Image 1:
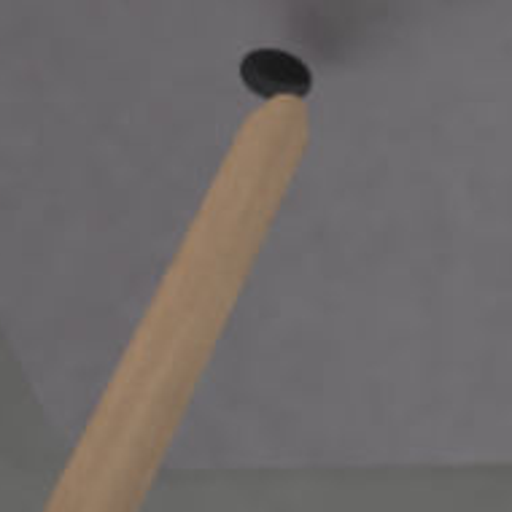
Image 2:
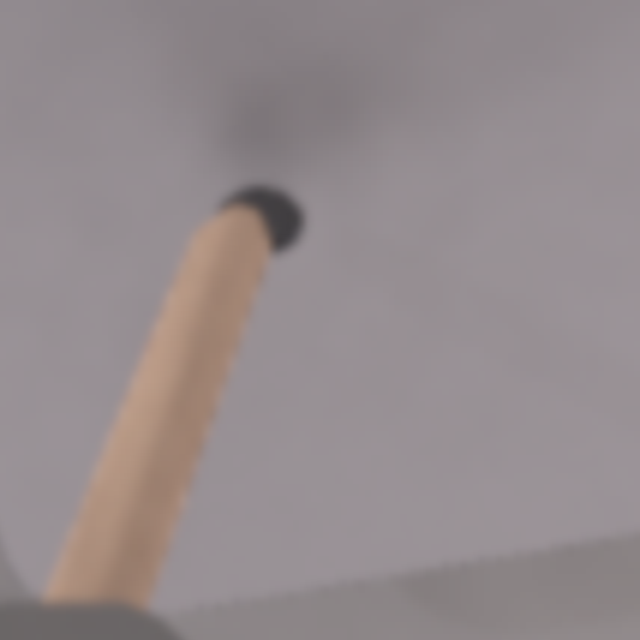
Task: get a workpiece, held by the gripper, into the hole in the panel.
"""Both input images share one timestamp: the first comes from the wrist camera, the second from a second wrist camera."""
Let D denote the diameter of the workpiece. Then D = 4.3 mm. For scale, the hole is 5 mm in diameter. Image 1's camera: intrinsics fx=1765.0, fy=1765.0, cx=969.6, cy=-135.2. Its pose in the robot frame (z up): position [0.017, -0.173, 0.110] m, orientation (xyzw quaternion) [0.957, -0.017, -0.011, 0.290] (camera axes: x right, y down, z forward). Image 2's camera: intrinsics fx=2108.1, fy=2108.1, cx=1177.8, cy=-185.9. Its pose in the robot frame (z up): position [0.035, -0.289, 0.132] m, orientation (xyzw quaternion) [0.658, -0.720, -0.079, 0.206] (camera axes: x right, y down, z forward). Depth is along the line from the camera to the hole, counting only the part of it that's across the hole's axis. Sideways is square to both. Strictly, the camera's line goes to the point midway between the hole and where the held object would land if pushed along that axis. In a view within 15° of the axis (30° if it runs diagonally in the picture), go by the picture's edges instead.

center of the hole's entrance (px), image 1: [275, 75]
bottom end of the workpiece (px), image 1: [288, 107]
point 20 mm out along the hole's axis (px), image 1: [164, 292]
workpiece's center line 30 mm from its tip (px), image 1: [106, 479]
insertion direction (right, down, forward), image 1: [0.01, -0.56, 0.83]
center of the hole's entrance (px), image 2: [261, 221]
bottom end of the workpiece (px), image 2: [239, 224]
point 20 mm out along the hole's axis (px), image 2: [183, 436]
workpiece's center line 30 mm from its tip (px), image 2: [101, 590]
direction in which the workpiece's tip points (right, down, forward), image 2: [-0.19, -0.38, 0.90]
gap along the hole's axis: 3.5 mm
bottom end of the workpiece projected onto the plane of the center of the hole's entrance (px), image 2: [251, 192]
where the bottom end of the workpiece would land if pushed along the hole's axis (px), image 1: [305, 74]
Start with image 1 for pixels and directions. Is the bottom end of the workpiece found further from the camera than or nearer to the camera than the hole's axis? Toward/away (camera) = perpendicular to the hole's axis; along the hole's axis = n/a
nearer
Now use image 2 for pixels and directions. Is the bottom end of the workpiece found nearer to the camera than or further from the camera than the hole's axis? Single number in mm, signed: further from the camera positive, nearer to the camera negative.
-1.8
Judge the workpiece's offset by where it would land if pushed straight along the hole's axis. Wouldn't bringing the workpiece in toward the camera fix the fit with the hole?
No
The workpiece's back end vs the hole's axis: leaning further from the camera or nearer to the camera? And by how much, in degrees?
nearer, 0.2°
